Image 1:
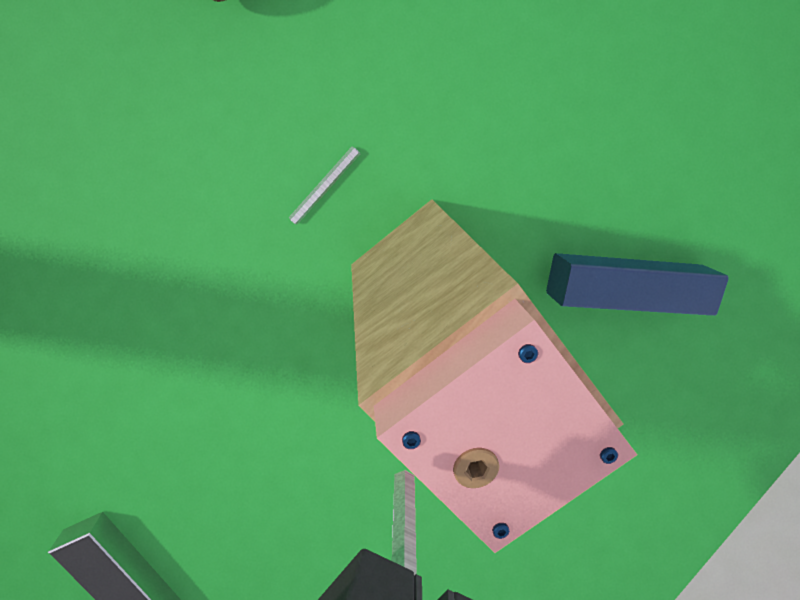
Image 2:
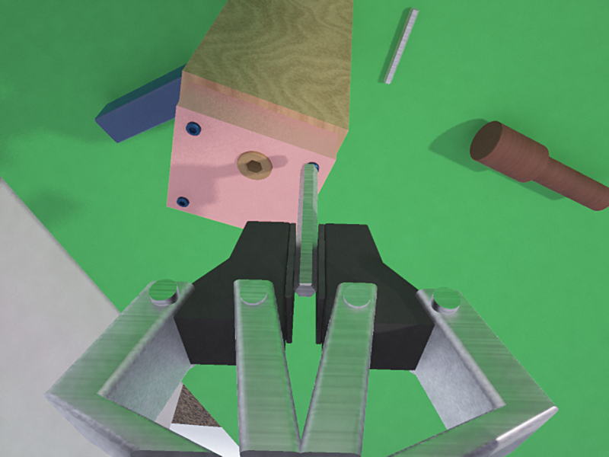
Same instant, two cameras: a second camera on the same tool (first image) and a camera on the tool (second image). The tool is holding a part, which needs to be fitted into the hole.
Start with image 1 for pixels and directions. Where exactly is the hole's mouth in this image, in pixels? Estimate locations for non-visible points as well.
(477, 470)
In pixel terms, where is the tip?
(404, 478)
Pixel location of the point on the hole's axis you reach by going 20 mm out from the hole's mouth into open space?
(502, 538)
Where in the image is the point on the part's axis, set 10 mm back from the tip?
(404, 514)
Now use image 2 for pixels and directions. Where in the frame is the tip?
(309, 169)
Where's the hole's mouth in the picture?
(254, 167)
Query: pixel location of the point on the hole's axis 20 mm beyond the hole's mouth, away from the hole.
(240, 215)
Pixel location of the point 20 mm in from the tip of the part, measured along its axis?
(307, 216)
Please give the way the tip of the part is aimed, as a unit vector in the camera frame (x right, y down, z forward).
[0.02, -0.67, 0.74]
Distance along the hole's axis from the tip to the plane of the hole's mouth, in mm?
6.0 mm
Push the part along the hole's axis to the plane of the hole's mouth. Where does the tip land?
(310, 156)
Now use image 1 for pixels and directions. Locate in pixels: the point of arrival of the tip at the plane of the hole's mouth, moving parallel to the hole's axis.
(401, 460)
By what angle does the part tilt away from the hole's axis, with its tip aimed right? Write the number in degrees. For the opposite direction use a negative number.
+7
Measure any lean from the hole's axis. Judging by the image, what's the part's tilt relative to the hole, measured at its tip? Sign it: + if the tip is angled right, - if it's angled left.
7°
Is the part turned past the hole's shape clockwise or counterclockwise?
counterclockwise
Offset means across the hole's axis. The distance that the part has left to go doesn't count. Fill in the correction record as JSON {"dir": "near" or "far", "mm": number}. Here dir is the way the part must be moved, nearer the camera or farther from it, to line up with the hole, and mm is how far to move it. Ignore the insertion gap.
{"dir": "far", "mm": 8.7}
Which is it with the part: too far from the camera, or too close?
Too close to the camera, 8.7 mm.
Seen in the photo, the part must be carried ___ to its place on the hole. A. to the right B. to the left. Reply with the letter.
A
